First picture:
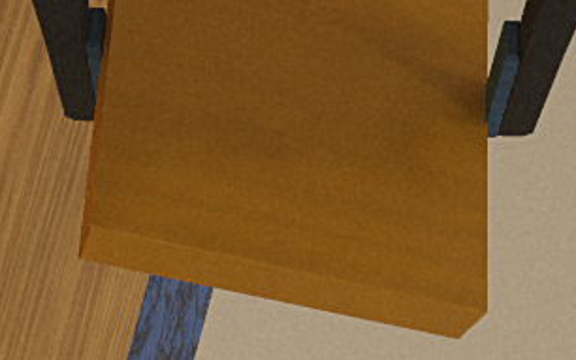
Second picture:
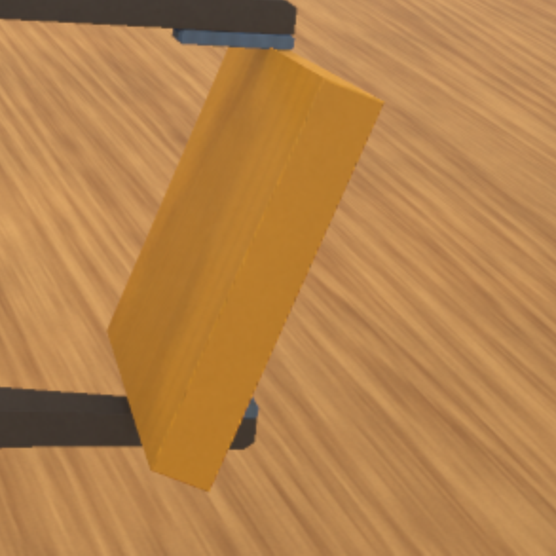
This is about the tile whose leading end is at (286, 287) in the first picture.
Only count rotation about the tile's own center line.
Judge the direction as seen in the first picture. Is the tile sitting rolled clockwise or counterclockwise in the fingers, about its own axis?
clockwise
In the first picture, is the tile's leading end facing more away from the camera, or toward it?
toward
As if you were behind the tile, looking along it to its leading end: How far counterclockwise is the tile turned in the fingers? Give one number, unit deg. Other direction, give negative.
+18.3
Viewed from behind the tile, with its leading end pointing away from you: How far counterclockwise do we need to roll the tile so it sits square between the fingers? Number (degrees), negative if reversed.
-18.3
